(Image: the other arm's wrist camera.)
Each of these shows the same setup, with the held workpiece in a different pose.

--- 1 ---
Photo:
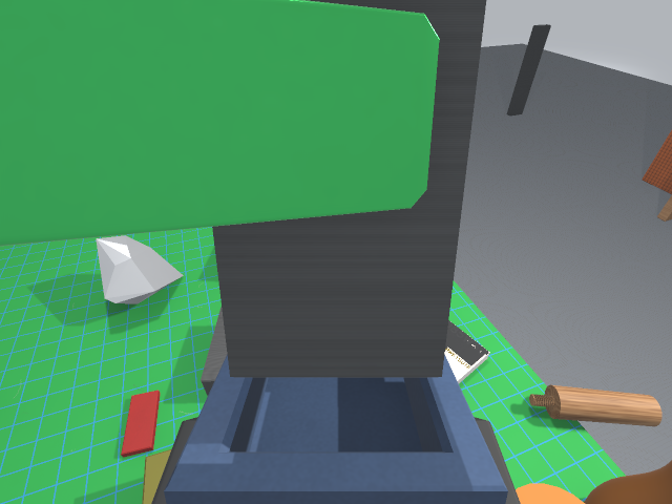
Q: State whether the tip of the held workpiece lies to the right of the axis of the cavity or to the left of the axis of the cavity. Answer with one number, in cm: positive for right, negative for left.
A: 0.00

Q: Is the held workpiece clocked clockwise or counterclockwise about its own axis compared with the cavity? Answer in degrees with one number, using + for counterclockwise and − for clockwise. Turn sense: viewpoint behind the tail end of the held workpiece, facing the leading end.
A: 0

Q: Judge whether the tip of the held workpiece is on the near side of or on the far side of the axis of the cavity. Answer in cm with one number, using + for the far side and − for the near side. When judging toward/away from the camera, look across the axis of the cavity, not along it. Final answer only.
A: 0.00

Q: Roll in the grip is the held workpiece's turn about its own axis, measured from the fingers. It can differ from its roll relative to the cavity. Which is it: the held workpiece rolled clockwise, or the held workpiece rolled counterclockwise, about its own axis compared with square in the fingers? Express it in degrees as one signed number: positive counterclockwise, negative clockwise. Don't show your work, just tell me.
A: 0

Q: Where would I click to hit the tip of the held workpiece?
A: (336, 325)

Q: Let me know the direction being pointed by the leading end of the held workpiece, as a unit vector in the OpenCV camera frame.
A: [0.00, 0.94, 0.34]

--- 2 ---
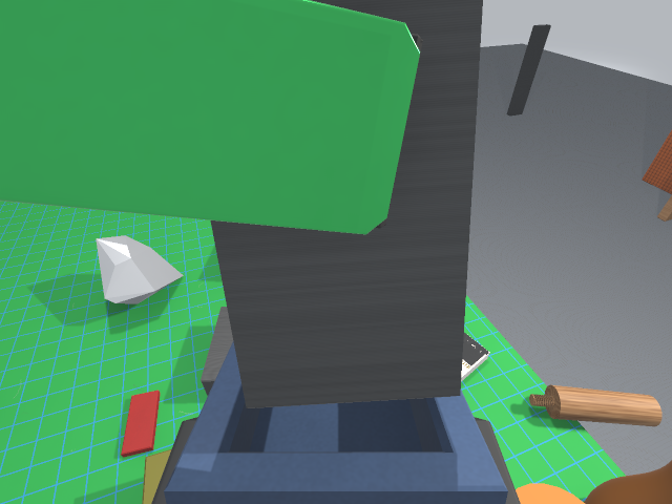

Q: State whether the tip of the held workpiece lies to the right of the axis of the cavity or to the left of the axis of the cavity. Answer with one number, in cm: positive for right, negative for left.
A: 0.21

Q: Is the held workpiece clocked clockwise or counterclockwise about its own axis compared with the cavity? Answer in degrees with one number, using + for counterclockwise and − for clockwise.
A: 0

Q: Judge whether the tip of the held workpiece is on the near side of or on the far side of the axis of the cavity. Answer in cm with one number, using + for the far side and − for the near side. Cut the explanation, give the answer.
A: -0.14

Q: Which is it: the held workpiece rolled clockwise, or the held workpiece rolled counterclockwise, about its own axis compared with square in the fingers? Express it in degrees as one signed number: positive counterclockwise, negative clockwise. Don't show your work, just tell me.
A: 10

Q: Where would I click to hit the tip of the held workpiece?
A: (348, 344)

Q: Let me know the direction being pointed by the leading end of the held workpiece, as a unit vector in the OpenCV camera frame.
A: [0.07, 0.94, 0.34]

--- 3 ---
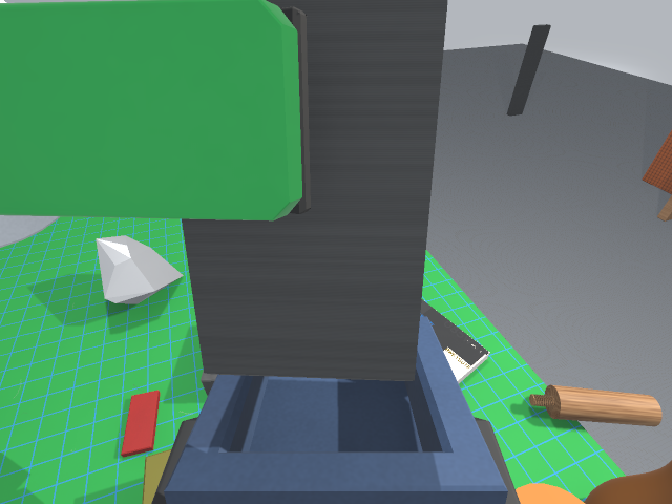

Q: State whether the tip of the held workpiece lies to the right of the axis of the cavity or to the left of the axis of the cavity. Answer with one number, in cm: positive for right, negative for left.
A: -0.29

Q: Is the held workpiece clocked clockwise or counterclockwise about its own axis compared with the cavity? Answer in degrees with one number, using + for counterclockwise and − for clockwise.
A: -3

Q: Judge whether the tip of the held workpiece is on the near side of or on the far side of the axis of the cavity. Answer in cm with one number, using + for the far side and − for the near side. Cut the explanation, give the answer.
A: 0.01

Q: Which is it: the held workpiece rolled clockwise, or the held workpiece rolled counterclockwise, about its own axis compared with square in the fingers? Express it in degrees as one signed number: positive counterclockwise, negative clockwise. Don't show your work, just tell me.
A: 22

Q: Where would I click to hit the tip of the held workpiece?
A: (318, 326)

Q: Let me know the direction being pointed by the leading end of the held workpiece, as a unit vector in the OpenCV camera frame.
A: [0.00, 0.94, 0.34]

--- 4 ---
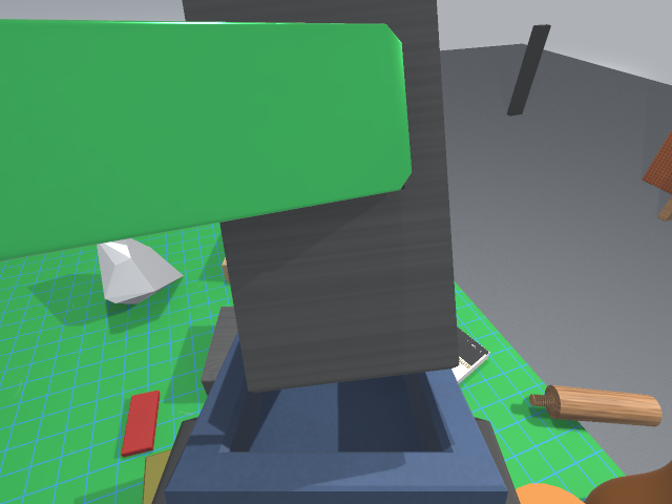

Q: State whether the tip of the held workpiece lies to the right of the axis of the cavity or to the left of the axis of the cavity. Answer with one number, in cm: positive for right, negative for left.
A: 0.20

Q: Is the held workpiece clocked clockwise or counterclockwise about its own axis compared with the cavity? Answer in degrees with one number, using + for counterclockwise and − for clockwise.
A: 2

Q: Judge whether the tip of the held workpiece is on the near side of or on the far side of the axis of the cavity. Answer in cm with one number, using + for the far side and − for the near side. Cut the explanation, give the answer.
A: -0.05

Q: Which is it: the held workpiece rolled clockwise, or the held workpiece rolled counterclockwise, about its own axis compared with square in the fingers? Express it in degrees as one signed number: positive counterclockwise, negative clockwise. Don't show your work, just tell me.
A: 1

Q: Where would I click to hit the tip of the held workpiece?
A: (348, 340)

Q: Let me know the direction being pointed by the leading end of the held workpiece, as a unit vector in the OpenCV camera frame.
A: [0.11, 0.98, 0.17]

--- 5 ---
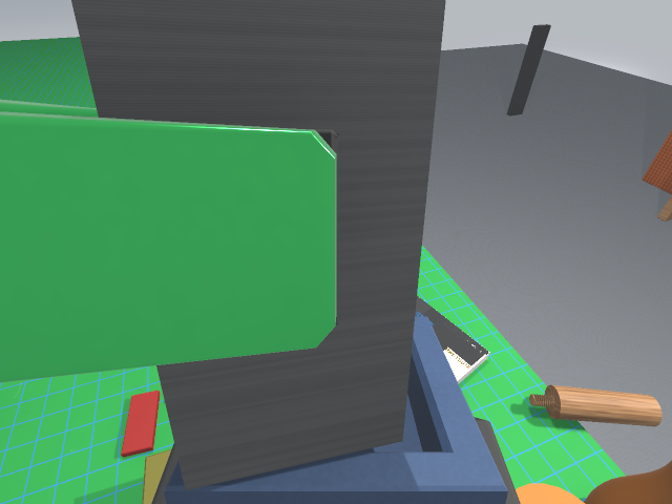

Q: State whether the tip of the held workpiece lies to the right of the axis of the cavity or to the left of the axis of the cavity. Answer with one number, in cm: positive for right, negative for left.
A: -0.80

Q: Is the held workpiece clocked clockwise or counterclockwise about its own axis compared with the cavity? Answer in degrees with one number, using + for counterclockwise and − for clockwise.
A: 14

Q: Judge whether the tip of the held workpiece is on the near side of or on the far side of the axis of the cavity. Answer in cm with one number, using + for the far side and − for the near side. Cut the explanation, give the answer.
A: -0.46

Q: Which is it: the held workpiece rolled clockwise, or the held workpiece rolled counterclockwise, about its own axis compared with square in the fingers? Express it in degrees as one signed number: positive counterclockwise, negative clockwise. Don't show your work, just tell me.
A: 17

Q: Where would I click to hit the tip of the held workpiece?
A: (287, 391)

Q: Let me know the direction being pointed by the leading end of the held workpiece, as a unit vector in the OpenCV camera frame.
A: [0.00, 0.92, 0.39]
